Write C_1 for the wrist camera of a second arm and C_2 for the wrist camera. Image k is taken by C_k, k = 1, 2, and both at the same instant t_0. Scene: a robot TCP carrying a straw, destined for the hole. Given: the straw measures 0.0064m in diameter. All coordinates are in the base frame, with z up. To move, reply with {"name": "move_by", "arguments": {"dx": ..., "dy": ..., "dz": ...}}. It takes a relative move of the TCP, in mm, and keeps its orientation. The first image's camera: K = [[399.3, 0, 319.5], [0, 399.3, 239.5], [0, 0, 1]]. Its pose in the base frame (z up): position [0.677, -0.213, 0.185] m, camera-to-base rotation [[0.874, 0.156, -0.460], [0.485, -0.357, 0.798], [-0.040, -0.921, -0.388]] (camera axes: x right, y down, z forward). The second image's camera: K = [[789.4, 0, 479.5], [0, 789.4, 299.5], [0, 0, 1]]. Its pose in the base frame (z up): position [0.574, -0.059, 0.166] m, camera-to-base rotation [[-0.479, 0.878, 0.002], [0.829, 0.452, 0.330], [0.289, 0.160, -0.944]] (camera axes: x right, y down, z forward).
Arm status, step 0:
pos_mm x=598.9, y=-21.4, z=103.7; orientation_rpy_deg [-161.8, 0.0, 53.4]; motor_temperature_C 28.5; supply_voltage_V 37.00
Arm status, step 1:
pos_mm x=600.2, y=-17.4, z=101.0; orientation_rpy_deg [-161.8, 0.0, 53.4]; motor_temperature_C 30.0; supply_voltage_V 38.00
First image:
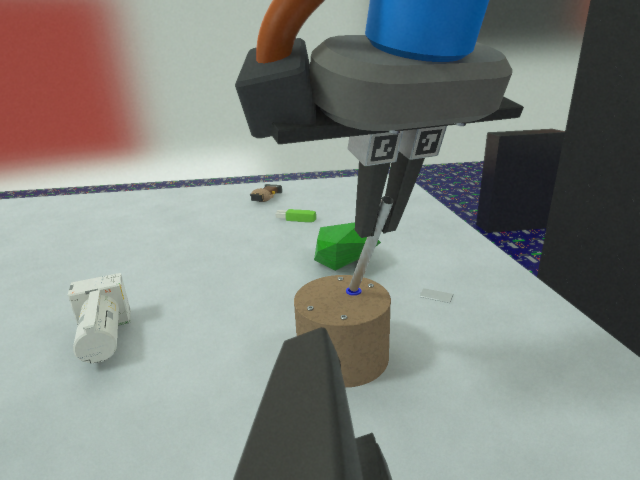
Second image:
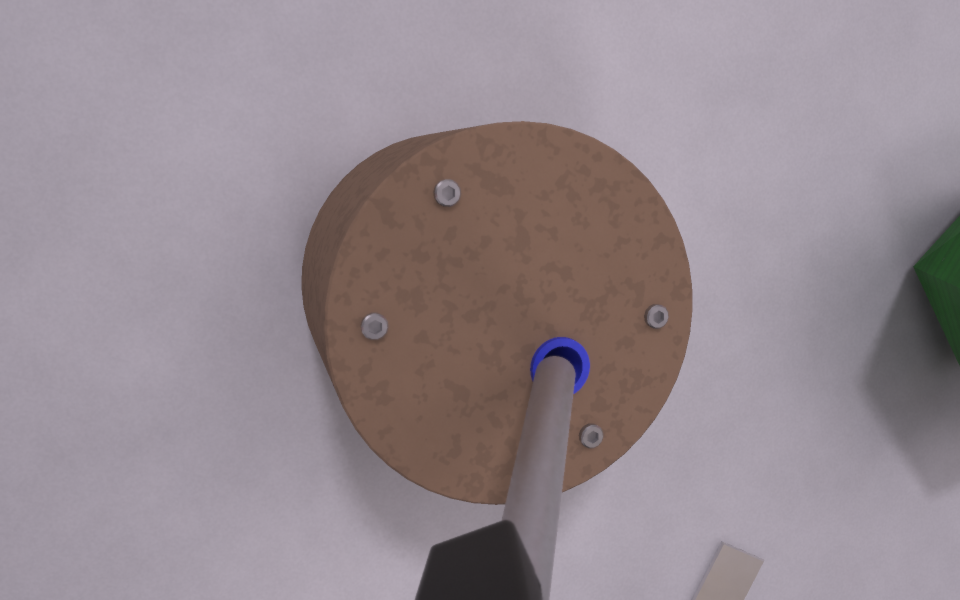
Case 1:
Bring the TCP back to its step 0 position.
{"name": "move_by", "arguments": {"dx": -1.3, "dy": -4.0, "dz": 2.7}}
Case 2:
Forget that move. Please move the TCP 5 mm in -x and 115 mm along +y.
{"name": "move_by", "arguments": {"dx": -5.0, "dy": 115.0, "dz": 0.0}}
